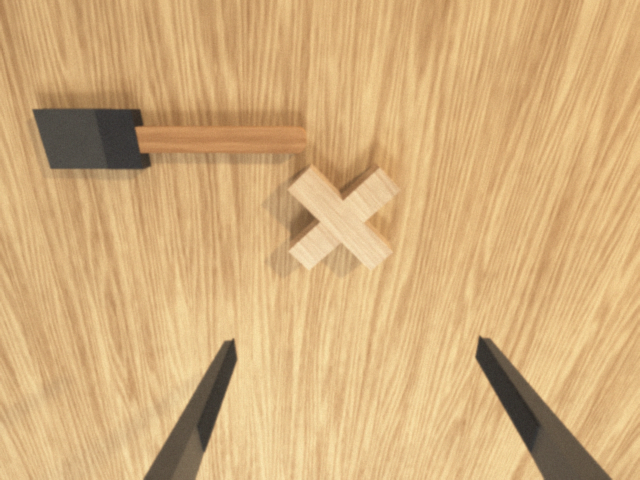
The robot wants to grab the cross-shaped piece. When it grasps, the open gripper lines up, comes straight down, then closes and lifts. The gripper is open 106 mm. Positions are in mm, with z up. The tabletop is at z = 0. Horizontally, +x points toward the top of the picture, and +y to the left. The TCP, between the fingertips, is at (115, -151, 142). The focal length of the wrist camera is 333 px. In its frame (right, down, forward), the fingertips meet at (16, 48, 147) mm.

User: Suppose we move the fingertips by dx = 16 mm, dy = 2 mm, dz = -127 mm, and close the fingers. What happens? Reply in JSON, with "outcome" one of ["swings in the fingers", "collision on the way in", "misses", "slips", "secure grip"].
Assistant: {"outcome": "secure grip"}
